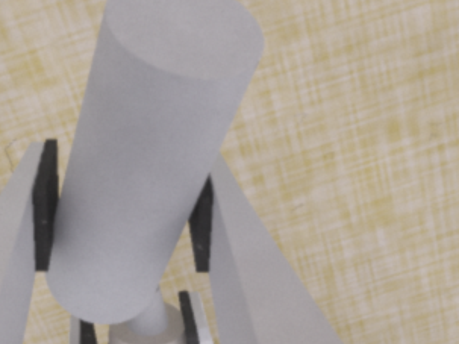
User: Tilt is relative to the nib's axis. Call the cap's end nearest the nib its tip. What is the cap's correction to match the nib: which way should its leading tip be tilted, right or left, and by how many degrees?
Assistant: Right, 12 degrees
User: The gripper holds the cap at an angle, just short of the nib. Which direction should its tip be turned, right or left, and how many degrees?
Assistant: Right, 12 degrees
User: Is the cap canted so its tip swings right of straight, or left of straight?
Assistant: Left
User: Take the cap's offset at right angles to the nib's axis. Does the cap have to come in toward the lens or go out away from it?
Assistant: out
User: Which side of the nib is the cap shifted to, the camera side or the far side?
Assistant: The camera side, 3.3 mm.
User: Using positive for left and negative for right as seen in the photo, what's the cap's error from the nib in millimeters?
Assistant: +8.2 mm
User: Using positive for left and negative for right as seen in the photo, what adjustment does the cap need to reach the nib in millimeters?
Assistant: -8.2 mm
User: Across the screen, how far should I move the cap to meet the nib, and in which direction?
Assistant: 8.2 mm to the right
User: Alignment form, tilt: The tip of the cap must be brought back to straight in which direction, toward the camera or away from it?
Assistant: The tip must be brought back 26° toward the camera.
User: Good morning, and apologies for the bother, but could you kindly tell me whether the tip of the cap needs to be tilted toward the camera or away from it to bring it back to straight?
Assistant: Toward
